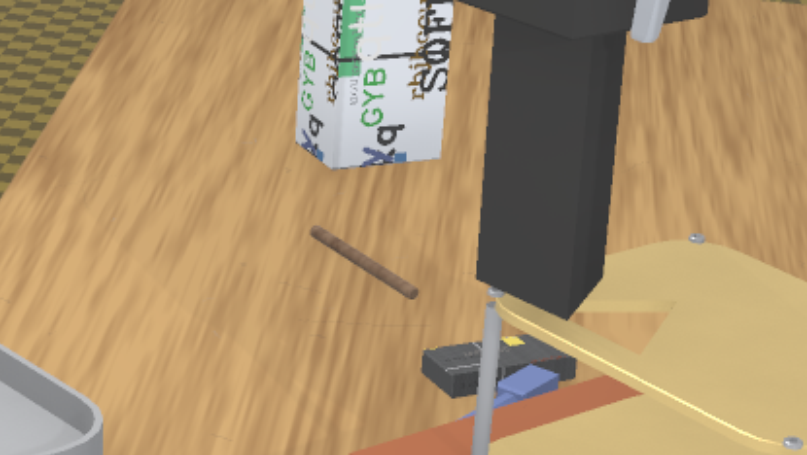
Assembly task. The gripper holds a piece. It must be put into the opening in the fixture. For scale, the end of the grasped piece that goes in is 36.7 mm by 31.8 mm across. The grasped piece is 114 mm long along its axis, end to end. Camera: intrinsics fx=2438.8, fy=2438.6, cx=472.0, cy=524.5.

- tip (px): (548, 292)
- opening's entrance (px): (616, 318)
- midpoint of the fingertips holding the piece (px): (567, 11)
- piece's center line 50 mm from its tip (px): (563, 116)
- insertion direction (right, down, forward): [-0.09, 0.88, 0.47]
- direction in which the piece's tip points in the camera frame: [-0.07, 0.89, 0.44]
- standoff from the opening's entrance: 6.9 mm
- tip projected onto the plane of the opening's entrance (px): (545, 315)
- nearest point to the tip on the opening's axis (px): (619, 295)
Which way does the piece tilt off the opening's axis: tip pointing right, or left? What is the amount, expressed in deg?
right, 1°
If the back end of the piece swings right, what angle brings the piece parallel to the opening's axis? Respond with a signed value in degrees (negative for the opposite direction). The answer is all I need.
1
